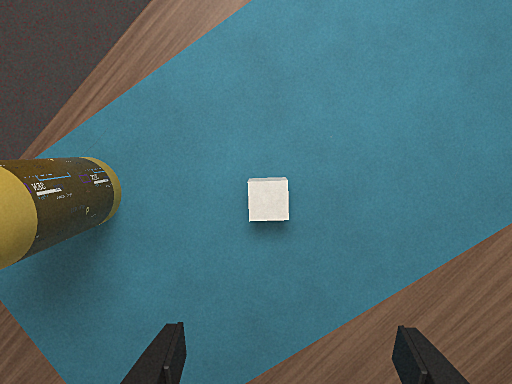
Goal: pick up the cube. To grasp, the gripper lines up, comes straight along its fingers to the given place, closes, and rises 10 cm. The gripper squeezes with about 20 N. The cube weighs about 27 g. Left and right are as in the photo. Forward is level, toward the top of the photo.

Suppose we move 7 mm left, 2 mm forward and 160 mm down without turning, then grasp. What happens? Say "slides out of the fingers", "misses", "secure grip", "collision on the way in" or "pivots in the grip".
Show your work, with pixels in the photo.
Open fingertips: [220, 231] and [313, 232]
Their height above the table: 10 mm
Way in: clear.
Between the pads: nothing. They close 6 mm to the side of it.
Answer: misses
